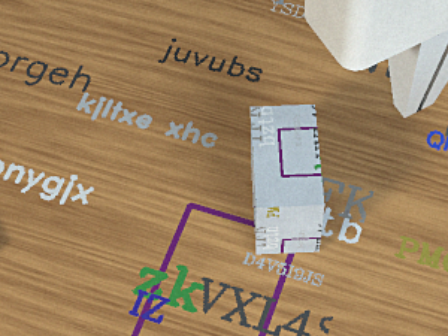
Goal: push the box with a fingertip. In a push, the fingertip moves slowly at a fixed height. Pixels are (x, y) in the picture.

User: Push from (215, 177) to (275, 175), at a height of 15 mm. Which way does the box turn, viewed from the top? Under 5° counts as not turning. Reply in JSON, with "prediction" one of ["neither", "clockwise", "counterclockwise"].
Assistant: {"prediction": "clockwise"}
